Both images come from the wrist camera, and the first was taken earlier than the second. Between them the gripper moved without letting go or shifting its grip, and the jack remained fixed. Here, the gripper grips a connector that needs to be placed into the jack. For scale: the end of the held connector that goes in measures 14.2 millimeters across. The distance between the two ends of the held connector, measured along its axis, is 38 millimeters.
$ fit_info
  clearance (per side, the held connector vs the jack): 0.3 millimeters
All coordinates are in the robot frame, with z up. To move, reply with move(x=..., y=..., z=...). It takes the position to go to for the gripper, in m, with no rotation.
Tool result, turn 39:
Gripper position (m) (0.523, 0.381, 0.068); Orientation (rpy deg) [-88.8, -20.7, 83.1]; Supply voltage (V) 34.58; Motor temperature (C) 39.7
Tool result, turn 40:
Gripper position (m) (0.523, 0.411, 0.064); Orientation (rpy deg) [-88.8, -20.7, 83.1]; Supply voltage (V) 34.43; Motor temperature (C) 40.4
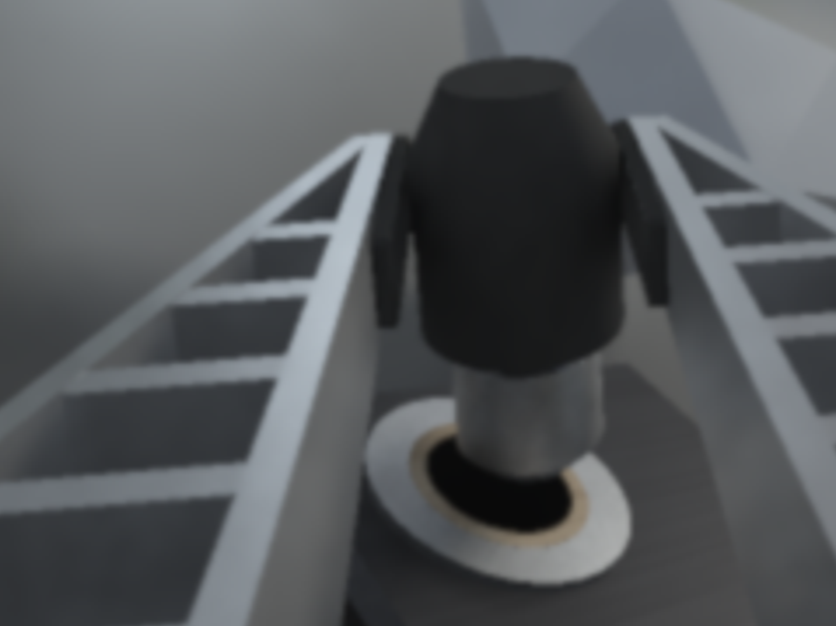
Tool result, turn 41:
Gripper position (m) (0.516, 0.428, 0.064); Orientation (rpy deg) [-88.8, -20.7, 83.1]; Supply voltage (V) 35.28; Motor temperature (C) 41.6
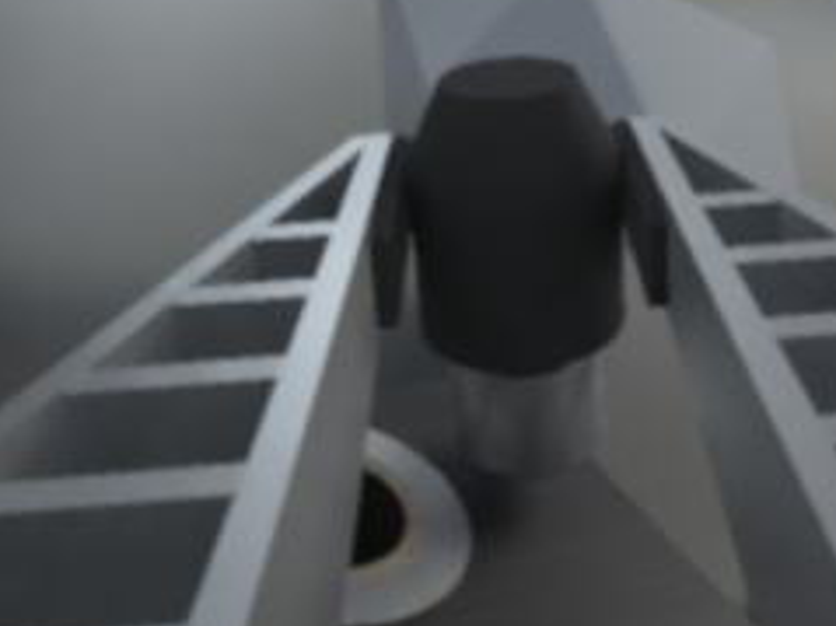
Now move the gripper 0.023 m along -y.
move(x=0.516, y=0.405, z=0.064)
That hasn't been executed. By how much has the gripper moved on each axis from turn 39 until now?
(-0.007, 0.047, -0.004)
